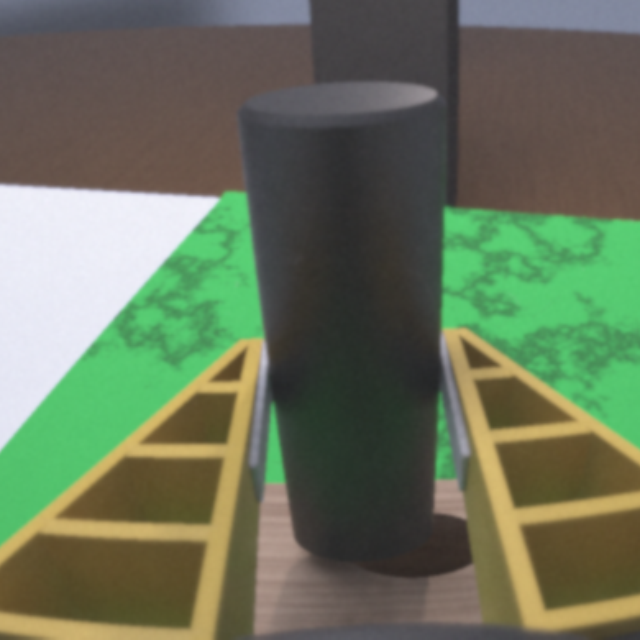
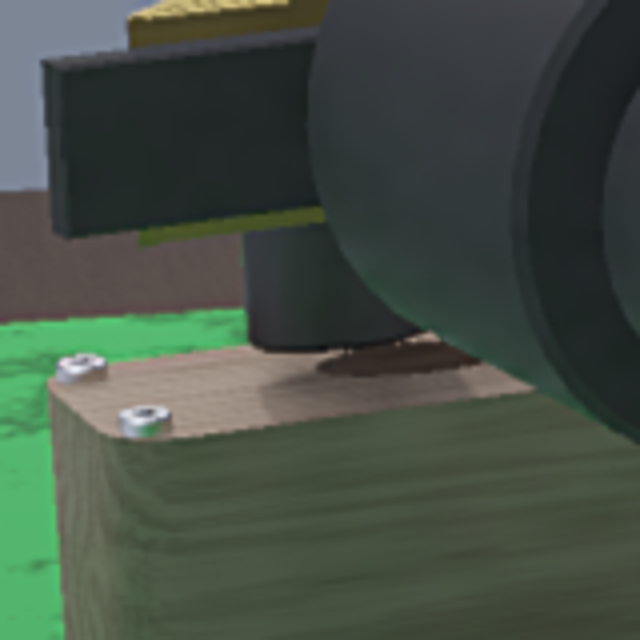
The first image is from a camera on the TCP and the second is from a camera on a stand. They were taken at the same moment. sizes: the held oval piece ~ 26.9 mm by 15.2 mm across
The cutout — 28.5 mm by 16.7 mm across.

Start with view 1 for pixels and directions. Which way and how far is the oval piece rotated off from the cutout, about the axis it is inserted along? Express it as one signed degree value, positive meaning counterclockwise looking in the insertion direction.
+3°
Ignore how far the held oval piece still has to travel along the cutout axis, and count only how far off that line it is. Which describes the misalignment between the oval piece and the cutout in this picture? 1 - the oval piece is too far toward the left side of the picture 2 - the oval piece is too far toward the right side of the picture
1
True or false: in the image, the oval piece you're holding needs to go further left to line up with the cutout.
False
